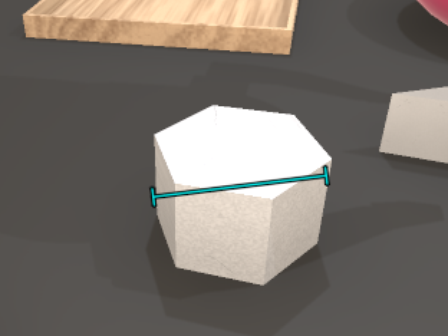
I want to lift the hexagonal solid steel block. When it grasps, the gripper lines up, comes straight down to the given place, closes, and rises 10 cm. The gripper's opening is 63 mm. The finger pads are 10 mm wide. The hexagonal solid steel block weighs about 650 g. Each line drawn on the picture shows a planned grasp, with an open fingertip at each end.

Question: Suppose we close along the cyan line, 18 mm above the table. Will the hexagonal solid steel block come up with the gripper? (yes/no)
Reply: yes
